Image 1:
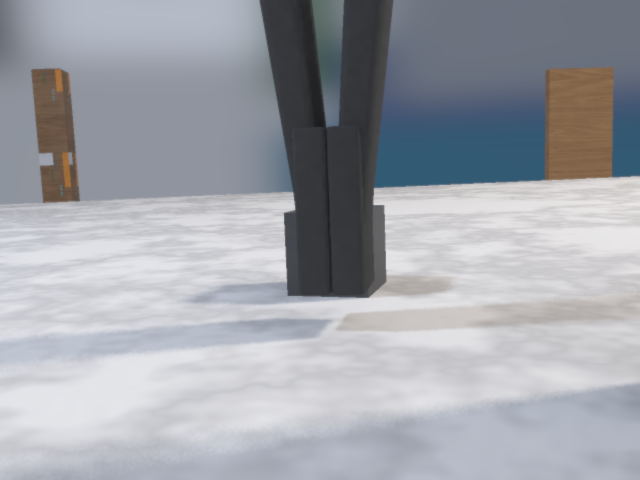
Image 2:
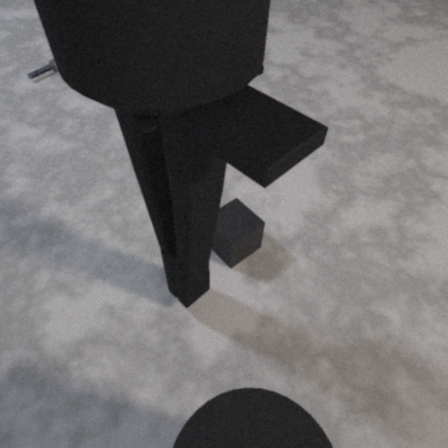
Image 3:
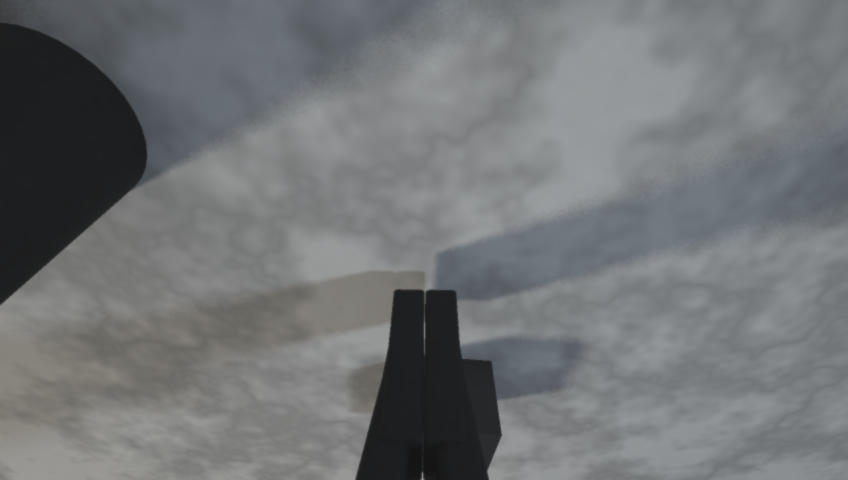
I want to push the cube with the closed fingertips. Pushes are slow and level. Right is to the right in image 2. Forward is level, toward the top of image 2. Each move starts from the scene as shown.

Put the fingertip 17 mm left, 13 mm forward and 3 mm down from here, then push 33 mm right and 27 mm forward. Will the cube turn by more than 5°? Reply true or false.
true

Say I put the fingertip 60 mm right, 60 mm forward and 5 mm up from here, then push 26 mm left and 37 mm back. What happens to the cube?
It slides, and turns clockwise by about 55° (seen from above).

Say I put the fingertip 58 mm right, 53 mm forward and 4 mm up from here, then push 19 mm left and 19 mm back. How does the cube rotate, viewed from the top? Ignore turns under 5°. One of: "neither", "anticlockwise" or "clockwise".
clockwise
